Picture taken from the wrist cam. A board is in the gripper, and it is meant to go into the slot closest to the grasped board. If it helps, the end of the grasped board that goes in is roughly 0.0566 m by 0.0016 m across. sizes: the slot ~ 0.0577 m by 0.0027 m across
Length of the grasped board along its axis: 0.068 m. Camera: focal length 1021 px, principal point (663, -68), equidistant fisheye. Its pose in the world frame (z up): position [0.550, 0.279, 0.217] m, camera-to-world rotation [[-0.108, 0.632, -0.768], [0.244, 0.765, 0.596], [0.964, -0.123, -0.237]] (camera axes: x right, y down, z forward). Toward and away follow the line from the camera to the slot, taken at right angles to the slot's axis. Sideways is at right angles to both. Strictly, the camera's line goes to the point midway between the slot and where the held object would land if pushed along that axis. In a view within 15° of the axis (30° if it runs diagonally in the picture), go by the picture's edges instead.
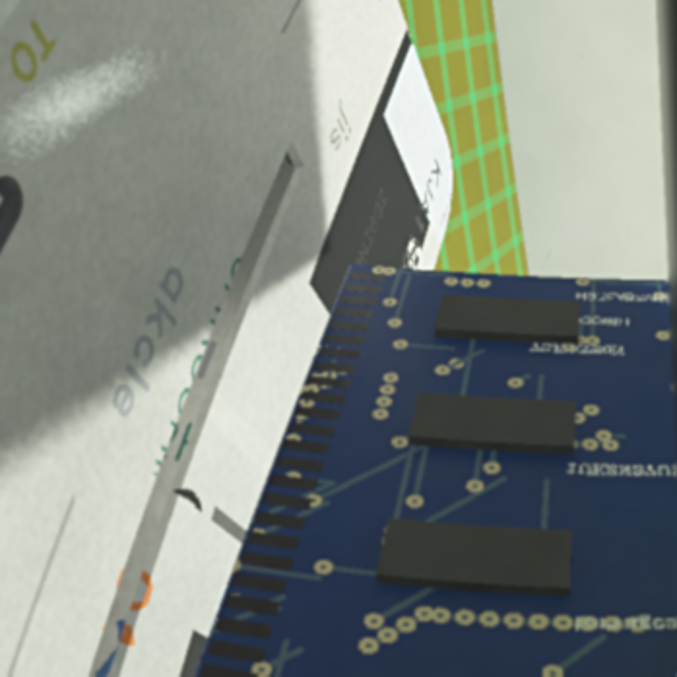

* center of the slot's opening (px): (182, 446)
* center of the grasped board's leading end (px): (272, 470)
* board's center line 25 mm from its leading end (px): (607, 497)
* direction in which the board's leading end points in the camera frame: [-1.00, -0.04, -0.06]
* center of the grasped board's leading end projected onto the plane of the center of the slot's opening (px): (194, 452)
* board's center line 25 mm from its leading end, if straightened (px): (601, 522)
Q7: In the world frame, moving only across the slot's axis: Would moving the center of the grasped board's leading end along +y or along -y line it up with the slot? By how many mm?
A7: -y, 2 mm
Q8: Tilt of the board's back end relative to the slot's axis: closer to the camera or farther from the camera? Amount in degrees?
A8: farther, 11 degrees
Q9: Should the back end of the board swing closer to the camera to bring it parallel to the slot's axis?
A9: yes
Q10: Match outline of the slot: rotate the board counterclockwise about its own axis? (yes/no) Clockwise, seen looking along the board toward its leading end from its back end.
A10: yes
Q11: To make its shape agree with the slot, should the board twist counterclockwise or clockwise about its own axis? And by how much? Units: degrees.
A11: counterclockwise, 25 degrees
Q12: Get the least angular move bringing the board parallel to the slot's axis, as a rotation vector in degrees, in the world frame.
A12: [9, 7, -1]
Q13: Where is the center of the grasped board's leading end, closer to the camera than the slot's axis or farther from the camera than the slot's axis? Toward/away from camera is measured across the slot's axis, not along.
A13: farther
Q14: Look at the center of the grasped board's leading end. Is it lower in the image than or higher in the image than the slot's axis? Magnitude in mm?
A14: 0 mm
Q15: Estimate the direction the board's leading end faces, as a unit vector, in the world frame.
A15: [0.13, -0.31, -0.94]
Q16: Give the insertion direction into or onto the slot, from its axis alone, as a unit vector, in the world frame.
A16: [0.00, -0.16, -0.99]
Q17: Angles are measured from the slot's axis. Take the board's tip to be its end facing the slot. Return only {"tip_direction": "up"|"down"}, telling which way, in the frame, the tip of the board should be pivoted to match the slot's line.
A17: {"tip_direction": "up"}
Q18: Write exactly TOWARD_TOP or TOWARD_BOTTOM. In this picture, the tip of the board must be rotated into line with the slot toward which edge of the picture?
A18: TOWARD_TOP
